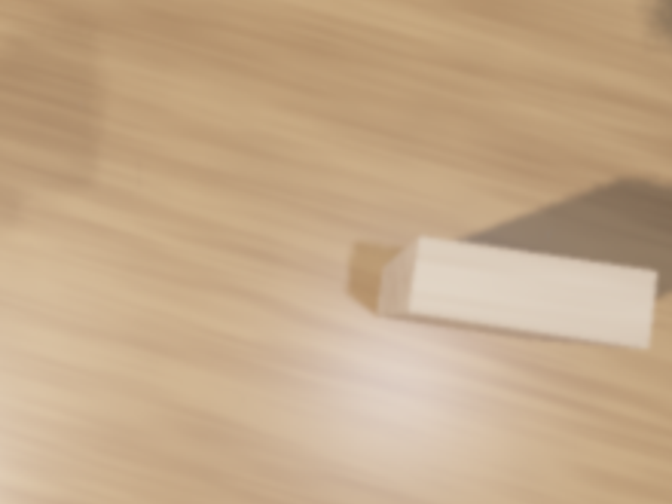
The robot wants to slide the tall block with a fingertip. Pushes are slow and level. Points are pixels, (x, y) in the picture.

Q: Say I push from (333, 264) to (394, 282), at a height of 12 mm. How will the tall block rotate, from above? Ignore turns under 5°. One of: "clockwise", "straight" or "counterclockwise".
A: straight
